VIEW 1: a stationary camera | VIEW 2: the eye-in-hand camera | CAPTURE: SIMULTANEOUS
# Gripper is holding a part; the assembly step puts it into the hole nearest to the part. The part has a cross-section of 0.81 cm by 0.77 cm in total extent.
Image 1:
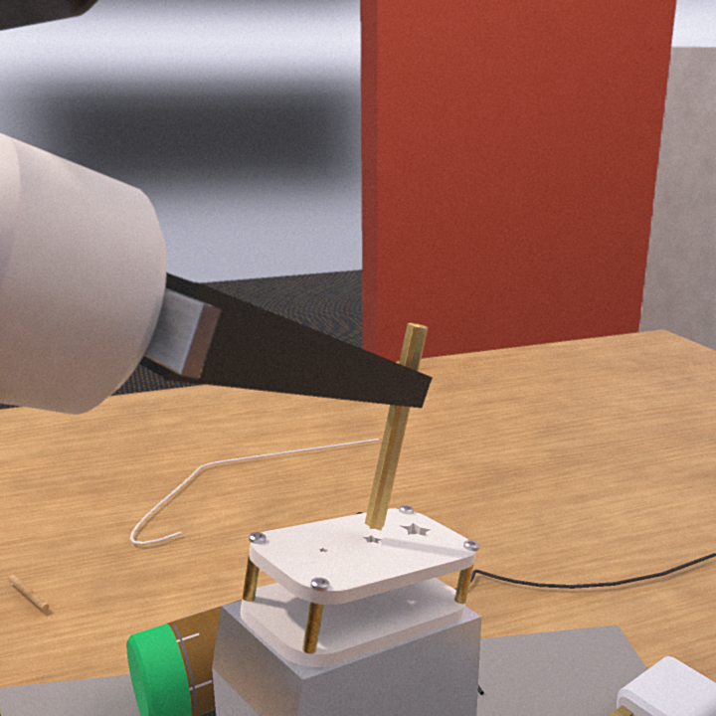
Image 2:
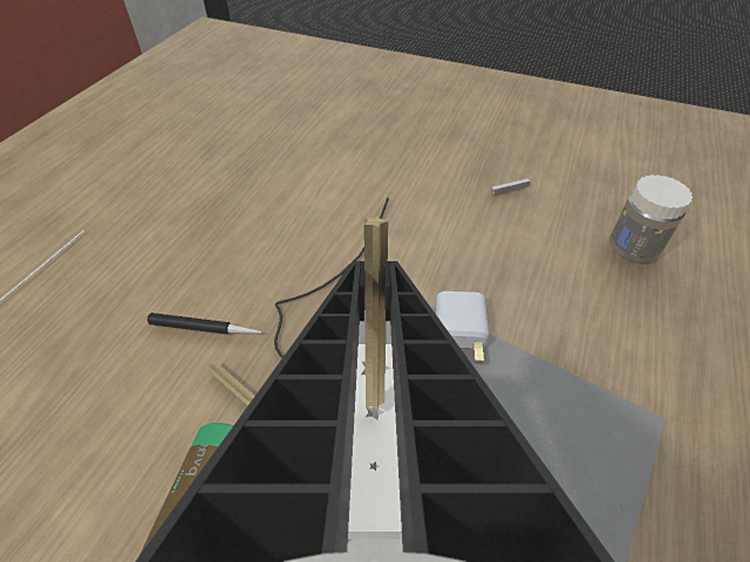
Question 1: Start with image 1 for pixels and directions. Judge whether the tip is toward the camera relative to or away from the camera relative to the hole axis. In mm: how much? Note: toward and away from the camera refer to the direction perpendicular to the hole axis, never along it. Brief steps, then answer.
Image 1: tip at (374, 527), hole at (372, 539)
Image 2: tip at (374, 403), hole at (374, 412)
Let g be the gap along the axis, d the offset away from image 1's camera, and s the offset to the right in image 1
s ≈ 0.0 mm
In image 1 it looks 4.8 mm out along the axis: 0.92 g + 0.39 d = 4.8
In image 2 it looks 0.0 mm across the axis (right is positive): -0.69 d + 0.73 s = 0.0
Solving: g = 5.2 mm, d = 0.0 mm
Answer: 0.0 mm

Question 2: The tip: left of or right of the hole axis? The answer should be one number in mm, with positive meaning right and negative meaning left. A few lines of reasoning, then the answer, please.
Tip at (374, 527), hole at (372, 539)
Gap along the axis ≈ 5.2 mm
Pushed straight in, it lands at (372, 539)
Its miss has a component of 0.0 px left
Scale that way ≈ 2.51 px/mm
Offset = 0.0 / 2.51 = 0.0 mm
Answer: 0.0
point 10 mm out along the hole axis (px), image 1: (376, 516)
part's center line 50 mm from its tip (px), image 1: (400, 406)
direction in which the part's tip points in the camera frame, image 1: [-0.20, 0.97, 0.15]
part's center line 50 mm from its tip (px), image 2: (374, 303)
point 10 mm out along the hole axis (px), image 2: (374, 395)
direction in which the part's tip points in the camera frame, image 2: [0.00, 0.84, 0.54]
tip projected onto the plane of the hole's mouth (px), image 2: (374, 412)

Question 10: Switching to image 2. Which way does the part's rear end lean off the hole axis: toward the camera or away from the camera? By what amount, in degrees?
away, 3 degrees

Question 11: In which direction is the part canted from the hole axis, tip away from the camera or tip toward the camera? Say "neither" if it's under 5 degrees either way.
neither

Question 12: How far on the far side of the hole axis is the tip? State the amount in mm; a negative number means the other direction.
0.0
